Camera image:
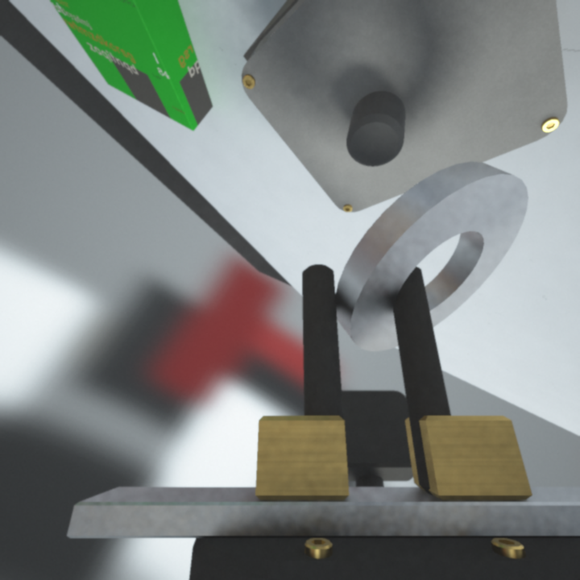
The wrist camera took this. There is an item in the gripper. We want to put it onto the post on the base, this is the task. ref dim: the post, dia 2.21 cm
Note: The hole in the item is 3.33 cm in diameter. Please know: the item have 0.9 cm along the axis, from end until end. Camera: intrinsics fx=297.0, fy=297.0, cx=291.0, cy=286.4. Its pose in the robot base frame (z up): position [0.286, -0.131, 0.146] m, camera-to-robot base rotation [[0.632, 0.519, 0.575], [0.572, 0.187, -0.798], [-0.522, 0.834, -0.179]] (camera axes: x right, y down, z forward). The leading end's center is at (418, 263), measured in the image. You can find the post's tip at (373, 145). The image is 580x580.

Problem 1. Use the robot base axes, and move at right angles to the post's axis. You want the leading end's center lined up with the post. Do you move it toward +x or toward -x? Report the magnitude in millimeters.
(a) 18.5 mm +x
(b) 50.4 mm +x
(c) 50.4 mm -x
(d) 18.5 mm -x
d

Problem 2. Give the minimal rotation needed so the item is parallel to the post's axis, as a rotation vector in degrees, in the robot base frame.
[40, -14, 6]

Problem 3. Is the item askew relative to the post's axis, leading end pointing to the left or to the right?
Left

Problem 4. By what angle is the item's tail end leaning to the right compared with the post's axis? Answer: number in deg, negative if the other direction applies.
42.0

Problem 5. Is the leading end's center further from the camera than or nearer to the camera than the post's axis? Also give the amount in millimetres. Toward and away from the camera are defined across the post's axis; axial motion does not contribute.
11.4 mm further

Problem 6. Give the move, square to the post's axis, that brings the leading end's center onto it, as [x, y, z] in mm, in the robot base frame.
[-18.5, -9.8, 4.6]

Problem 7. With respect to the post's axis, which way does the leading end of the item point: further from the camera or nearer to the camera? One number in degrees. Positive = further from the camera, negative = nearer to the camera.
6.1

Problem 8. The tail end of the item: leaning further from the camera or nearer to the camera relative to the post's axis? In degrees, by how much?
6.1° nearer

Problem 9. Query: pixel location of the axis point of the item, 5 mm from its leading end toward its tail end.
(430, 272)

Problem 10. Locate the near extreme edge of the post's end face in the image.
(374, 122)

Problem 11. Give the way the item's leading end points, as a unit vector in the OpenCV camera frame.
[-0.45, -0.62, 0.64]

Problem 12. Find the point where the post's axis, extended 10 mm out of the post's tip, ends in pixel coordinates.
(371, 161)

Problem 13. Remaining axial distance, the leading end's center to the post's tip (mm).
48.3 mm

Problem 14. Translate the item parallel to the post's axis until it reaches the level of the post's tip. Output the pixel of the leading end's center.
(420, 168)

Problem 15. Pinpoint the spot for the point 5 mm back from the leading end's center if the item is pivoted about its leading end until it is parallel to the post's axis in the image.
(418, 275)

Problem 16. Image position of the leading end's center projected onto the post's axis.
(360, 237)
